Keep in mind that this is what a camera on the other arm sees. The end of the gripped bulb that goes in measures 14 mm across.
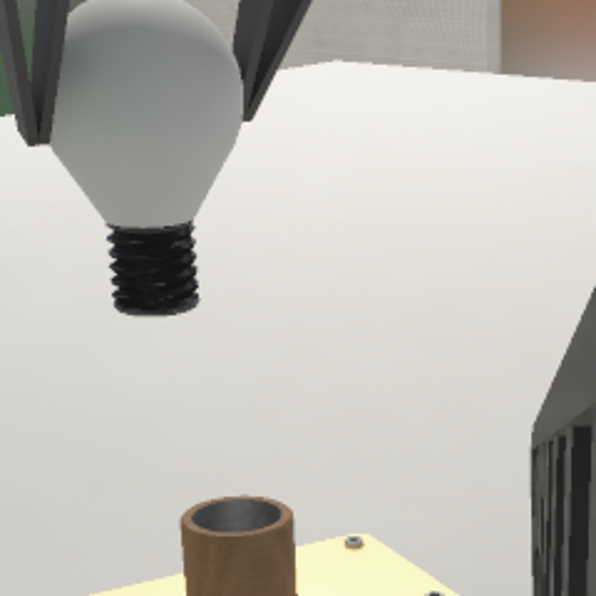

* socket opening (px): (236, 515)
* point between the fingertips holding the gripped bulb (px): (139, 125)
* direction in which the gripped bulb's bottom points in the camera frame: [0.01, 0.91, 0.42]
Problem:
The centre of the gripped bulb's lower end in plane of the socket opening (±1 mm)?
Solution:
no
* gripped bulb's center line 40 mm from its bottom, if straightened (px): (135, 41)
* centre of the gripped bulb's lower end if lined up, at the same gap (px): (222, 296)
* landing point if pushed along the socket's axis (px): (174, 528)
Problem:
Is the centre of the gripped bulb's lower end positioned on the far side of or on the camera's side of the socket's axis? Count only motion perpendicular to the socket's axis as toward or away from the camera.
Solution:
camera's side
